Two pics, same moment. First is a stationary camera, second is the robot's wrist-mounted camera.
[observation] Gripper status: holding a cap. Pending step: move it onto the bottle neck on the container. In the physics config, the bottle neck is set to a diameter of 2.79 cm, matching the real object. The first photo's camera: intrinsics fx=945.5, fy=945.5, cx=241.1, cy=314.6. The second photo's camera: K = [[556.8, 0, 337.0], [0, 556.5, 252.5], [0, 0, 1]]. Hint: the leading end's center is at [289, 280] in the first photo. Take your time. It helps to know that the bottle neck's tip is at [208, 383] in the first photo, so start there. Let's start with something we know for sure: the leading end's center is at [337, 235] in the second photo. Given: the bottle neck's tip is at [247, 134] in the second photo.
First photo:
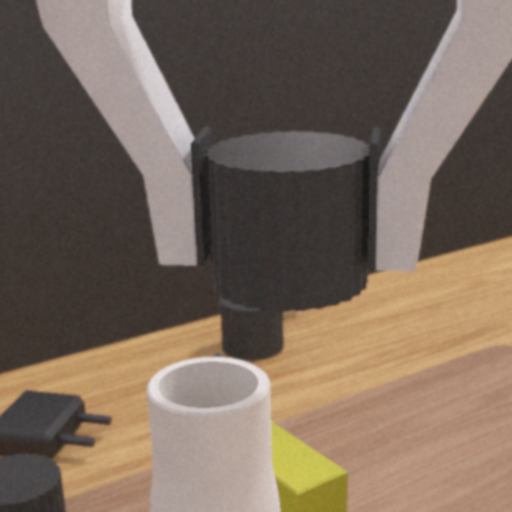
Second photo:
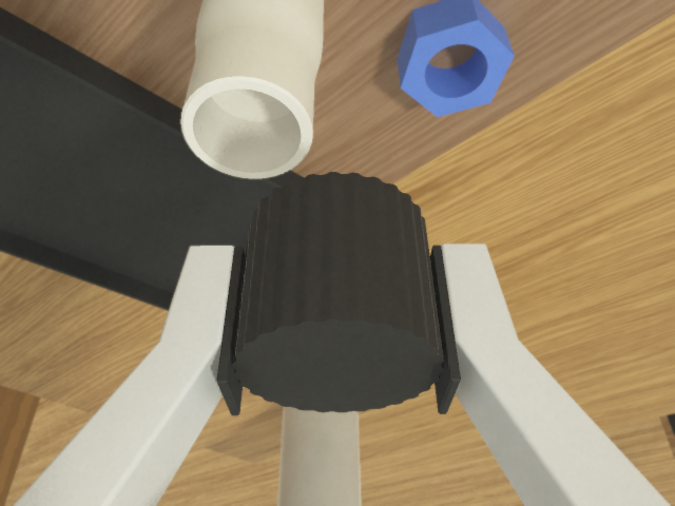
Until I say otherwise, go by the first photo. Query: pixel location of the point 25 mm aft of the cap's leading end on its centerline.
[288, 164]

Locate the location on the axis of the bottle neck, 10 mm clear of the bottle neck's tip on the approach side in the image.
[206, 343]

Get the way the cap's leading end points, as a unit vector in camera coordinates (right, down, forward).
[0.03, 0.92, 0.40]

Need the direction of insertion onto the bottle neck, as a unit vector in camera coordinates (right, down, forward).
[0.03, 0.92, 0.40]

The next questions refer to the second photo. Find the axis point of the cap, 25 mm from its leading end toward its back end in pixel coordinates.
[338, 356]

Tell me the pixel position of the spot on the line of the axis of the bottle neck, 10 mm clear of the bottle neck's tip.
[242, 166]

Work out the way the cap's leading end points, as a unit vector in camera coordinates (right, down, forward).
[-0.01, -0.79, 0.61]

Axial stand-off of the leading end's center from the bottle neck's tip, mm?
26.5 mm

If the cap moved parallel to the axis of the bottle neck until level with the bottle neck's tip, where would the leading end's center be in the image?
[336, 140]

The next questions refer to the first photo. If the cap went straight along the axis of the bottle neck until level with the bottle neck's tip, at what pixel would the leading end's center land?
[290, 391]

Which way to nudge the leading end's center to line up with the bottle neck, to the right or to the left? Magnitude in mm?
left, 18.4 mm

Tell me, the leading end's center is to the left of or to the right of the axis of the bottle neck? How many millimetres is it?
right, 18.4 mm

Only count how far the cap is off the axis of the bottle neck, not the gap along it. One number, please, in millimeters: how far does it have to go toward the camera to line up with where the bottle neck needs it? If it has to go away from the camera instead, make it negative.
-5.2 mm

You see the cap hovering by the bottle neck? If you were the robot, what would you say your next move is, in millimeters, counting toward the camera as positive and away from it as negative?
-5.2 mm

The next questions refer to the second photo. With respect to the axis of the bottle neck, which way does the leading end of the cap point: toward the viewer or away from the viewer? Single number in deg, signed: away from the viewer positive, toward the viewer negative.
0
